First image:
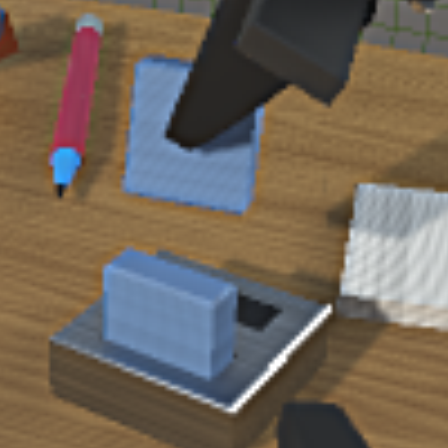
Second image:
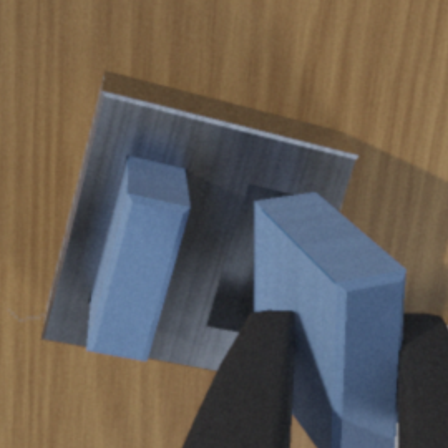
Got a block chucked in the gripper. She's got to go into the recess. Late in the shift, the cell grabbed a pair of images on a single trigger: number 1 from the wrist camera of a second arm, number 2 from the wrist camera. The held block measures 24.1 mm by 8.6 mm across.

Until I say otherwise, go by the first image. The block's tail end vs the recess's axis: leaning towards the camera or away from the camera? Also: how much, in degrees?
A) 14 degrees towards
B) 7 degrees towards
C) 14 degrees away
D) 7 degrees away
C

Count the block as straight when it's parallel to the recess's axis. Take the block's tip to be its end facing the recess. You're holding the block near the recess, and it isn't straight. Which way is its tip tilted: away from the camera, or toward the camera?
toward

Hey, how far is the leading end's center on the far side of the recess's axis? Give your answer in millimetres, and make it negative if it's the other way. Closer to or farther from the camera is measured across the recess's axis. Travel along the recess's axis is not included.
3

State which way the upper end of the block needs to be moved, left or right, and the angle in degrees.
Left, 5 degrees

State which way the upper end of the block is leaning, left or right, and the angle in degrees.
Right, 5 degrees

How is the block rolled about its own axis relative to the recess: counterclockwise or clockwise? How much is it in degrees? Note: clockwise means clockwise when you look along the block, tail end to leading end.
17 degrees counterclockwise

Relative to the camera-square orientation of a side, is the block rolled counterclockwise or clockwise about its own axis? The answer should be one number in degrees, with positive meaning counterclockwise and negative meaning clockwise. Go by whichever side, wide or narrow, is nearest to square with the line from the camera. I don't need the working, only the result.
-12

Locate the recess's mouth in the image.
[217, 300]

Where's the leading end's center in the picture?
[187, 199]

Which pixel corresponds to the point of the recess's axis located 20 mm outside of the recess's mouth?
[221, 214]

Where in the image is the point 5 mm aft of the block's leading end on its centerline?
[190, 175]

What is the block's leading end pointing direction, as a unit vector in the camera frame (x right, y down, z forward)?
[-0.06, 0.94, 0.33]

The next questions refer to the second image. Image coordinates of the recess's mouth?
[255, 262]

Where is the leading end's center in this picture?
[282, 276]

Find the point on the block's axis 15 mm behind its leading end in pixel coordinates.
[328, 327]

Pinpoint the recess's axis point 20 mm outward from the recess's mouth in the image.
[271, 320]

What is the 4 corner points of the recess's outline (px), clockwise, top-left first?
[248, 183], [305, 197], [261, 337], [206, 326]

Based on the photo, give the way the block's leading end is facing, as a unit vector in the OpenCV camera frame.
[-0.42, -0.35, 0.84]

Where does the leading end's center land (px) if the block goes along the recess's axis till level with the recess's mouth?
[263, 220]

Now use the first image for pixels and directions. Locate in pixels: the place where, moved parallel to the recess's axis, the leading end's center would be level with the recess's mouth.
[185, 291]
